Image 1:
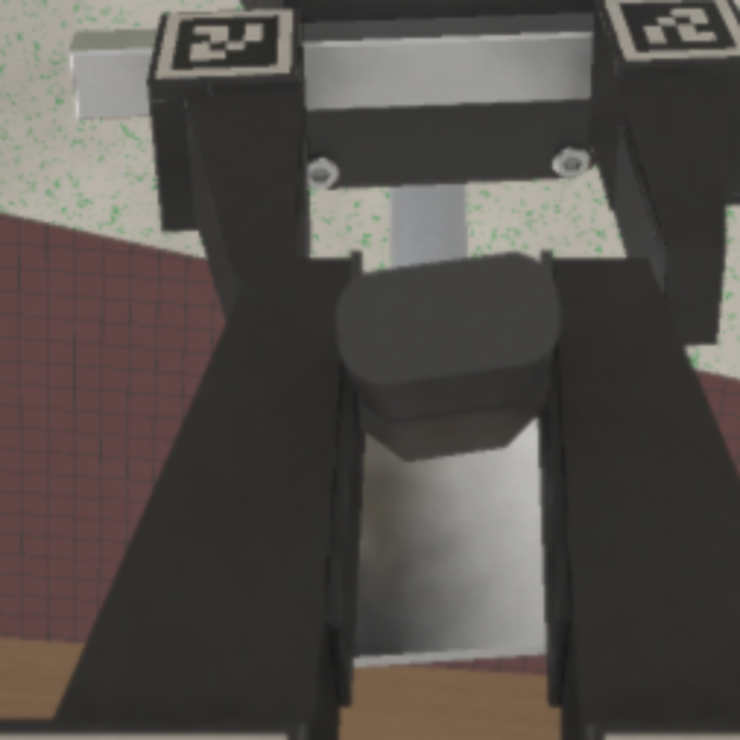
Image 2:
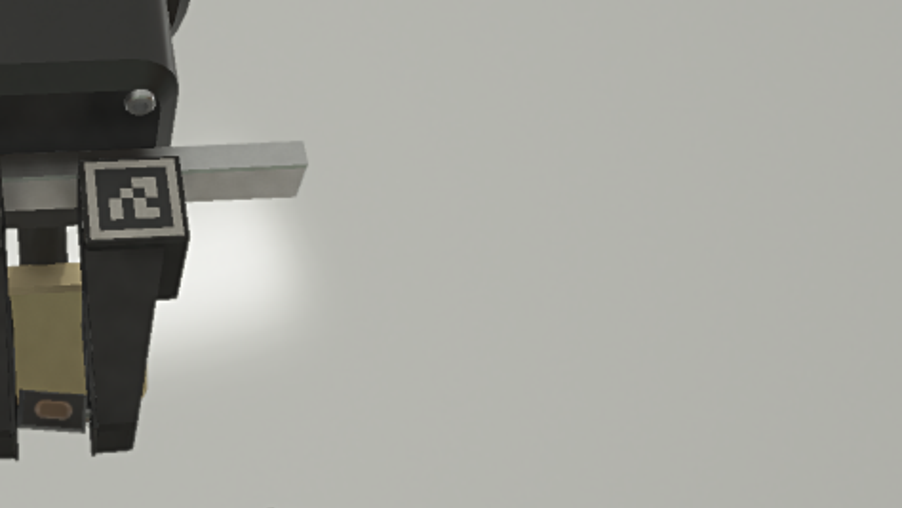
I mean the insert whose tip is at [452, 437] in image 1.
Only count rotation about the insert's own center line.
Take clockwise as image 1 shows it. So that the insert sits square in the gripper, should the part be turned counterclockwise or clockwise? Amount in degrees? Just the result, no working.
Clockwise, 7.9°
